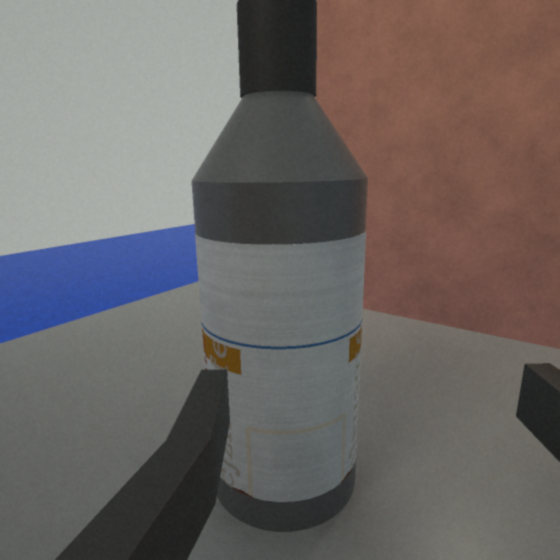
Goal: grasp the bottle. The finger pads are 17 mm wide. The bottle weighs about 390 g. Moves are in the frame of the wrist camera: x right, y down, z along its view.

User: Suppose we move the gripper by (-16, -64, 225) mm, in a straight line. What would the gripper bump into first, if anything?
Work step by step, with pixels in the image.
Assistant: Path of the gripper's tip: (374, 393) to (292, 241)
Height above the table: 79 mm to 79 mm
After 33 mm, a finger hits the bottle at (234, 366).
Answer: The bottle

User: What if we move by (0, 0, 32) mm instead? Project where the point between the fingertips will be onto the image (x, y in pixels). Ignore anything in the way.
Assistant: (353, 368)

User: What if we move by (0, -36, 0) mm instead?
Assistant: (374, 265)

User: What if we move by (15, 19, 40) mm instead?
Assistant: (389, 413)

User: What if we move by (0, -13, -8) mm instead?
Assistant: (381, 353)

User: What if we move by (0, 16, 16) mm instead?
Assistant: (362, 430)

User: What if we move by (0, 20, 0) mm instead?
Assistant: (374, 463)

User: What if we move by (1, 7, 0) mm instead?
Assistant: (377, 419)
